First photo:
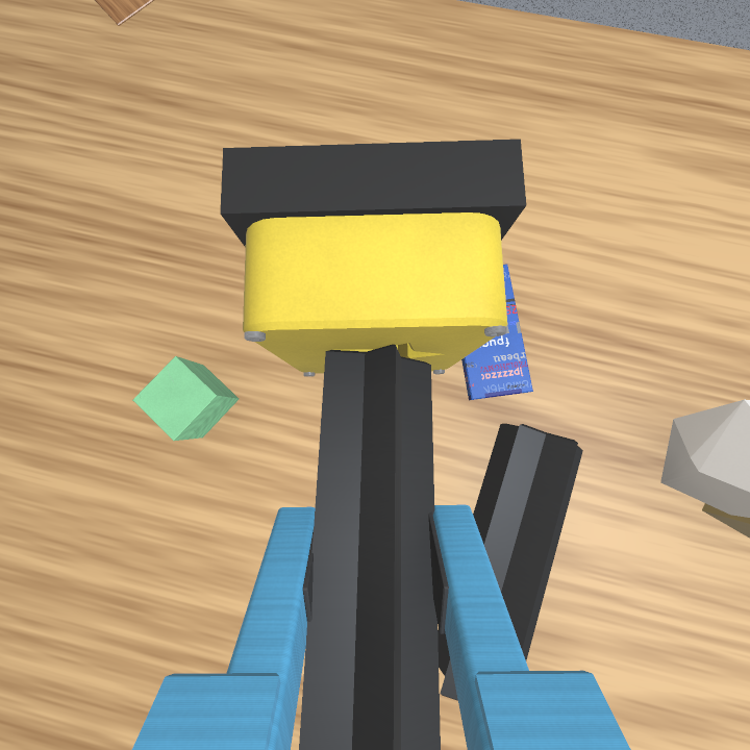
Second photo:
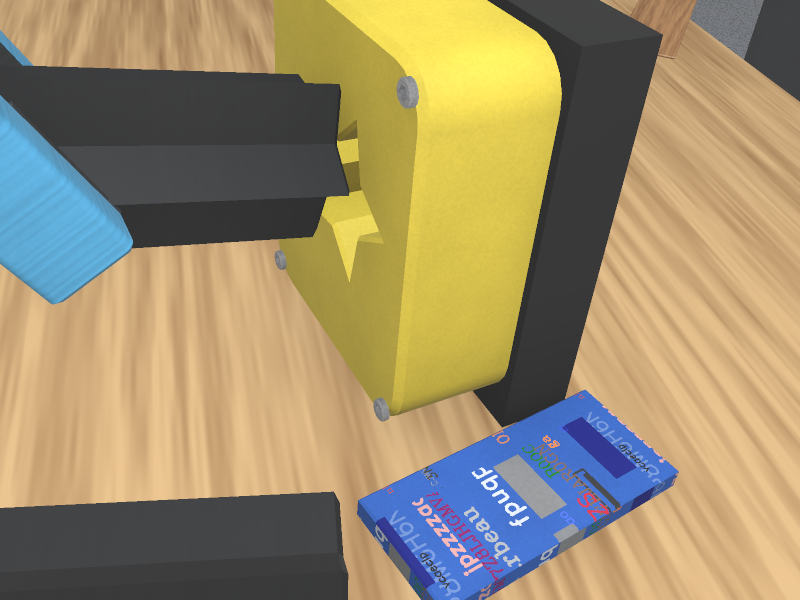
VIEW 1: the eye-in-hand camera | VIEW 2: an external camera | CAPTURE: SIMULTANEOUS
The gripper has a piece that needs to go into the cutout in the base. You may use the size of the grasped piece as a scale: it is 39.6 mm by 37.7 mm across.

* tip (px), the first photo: x=375, y=360
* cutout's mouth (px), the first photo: x=385, y=355
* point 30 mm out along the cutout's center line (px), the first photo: x=387, y=431
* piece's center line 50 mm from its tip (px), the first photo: x=371, y=503
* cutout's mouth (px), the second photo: x=340, y=191
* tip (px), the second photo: x=319, y=151
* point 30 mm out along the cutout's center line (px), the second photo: x=220, y=215
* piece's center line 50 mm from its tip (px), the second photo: x=100, y=154
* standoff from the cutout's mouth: 4 mm
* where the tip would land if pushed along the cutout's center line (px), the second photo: x=333, y=149
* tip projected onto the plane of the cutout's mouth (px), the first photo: x=374, y=351

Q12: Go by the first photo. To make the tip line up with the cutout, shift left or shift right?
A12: right

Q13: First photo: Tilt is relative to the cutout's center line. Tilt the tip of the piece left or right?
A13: Left

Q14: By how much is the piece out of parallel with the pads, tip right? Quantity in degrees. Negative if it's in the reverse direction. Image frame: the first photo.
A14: 3

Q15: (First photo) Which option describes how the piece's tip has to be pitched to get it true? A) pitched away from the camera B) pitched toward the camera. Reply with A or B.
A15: B

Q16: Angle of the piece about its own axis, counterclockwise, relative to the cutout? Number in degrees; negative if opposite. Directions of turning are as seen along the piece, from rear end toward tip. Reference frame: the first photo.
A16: 0

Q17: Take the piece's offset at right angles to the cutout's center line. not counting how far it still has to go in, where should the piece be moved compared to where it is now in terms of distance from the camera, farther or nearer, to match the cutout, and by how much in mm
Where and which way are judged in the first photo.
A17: farther, 9 mm

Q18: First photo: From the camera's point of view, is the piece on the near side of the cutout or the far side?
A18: The near side.

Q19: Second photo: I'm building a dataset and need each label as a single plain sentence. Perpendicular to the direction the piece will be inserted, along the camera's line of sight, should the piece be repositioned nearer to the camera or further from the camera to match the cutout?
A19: It should be repositioned further from the camera.

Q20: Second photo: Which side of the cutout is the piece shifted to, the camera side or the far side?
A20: The camera side, 1 mm.
